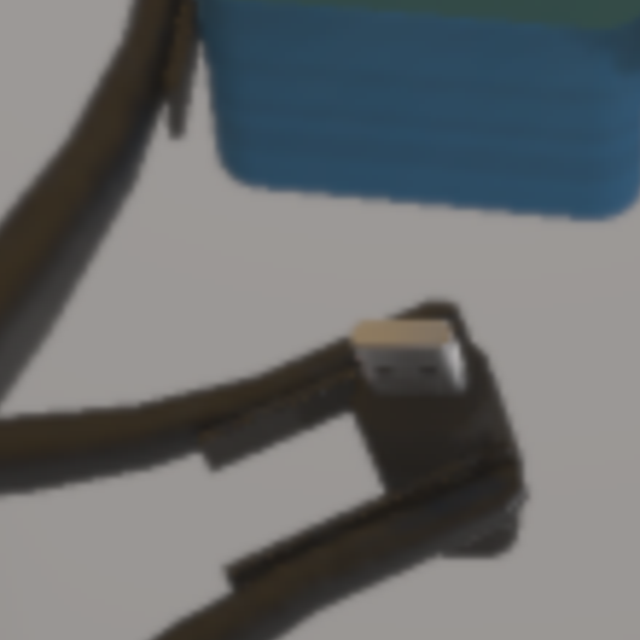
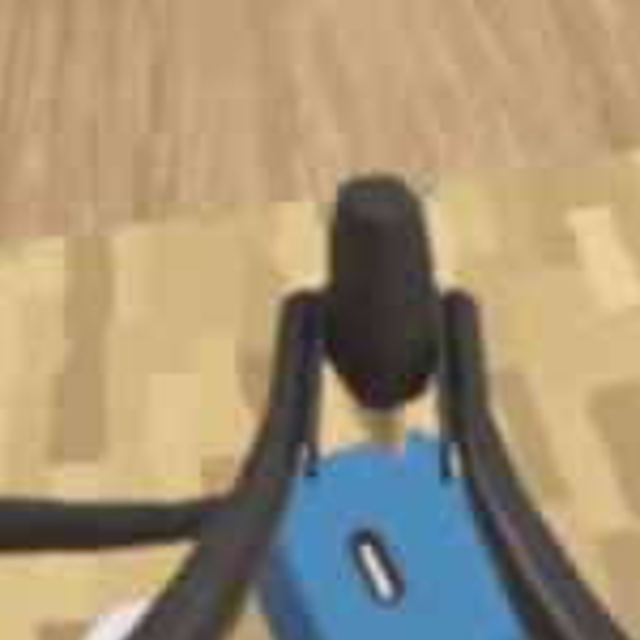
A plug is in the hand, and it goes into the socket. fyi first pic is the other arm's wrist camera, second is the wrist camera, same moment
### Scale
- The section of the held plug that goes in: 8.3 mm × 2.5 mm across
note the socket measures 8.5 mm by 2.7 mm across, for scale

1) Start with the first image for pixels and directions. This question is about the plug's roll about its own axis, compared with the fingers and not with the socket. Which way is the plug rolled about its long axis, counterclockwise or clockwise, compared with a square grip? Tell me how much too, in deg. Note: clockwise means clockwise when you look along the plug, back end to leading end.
counterclockwise, 26°
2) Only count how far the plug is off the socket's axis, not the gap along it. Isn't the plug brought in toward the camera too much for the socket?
Yes
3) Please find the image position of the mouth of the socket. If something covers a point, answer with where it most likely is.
(418, 101)
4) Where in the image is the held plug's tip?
(399, 331)
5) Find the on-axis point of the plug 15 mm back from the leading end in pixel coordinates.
(441, 440)
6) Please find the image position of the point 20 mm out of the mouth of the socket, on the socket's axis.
(425, 276)
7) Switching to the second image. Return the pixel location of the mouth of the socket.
(376, 565)
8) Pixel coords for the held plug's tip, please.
(379, 434)
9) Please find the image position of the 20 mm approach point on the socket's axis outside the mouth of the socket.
(387, 442)
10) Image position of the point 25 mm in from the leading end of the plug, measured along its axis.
(380, 214)
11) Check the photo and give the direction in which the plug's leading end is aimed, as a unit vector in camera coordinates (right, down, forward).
[-0.01, 0.94, 0.34]
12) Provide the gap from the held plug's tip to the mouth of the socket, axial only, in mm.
24.3 mm
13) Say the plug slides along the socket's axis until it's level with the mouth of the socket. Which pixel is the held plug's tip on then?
(366, 586)
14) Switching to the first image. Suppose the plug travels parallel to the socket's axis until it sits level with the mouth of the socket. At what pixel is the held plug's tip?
(388, 122)
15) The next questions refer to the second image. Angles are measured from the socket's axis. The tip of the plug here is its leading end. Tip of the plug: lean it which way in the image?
Left
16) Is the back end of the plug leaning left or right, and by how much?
Left, 4°
